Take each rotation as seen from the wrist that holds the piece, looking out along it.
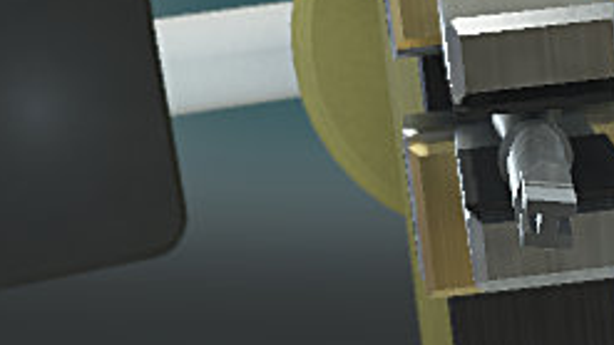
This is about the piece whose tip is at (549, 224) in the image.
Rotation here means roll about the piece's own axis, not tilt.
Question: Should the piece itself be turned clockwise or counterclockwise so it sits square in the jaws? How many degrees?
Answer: clockwise, 11 degrees

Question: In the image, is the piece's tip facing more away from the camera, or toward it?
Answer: toward

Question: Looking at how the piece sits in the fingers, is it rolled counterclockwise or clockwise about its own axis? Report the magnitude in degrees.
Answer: counterclockwise, 11 degrees
